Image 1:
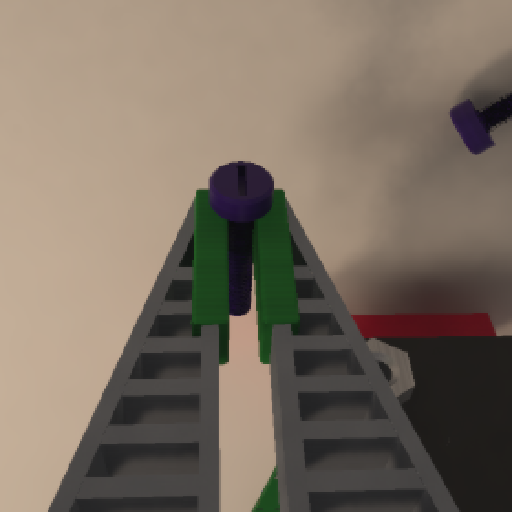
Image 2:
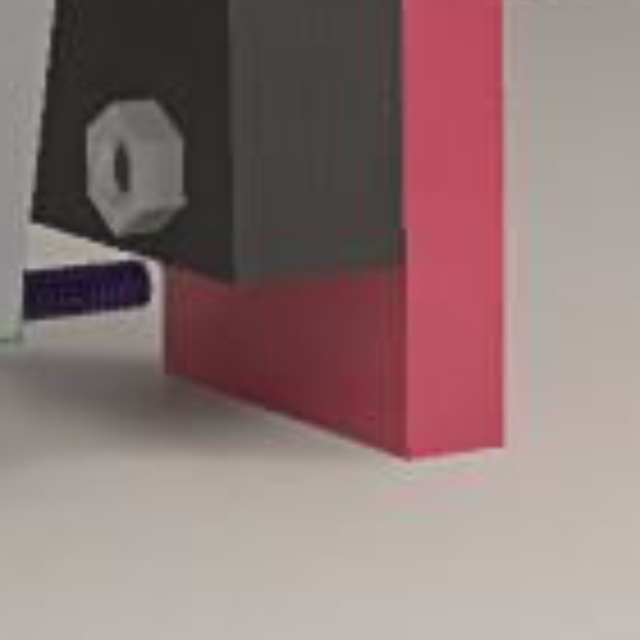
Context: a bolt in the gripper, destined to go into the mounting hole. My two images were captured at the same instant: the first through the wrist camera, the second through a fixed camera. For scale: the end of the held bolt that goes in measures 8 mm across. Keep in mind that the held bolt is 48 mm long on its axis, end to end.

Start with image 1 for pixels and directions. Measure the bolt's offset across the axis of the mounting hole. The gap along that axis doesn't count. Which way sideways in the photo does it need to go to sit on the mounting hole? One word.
right
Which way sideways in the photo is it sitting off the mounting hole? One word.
left
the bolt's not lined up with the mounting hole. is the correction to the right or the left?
to the right
